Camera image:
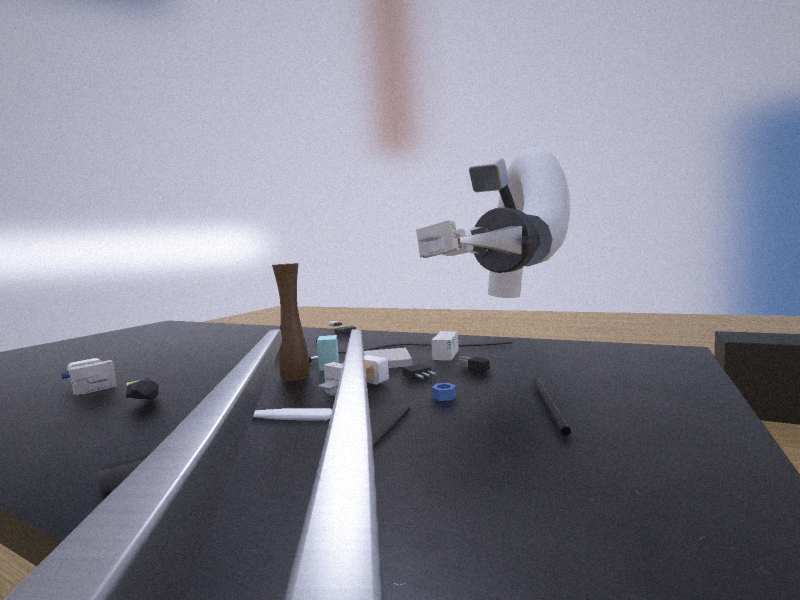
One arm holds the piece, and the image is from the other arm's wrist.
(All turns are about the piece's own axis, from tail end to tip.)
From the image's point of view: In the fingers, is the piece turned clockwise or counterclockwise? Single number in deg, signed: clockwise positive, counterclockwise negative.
-13
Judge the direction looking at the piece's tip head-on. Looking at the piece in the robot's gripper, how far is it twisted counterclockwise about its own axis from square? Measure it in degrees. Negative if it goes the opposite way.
13
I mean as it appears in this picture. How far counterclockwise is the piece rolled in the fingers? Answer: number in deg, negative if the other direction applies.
13
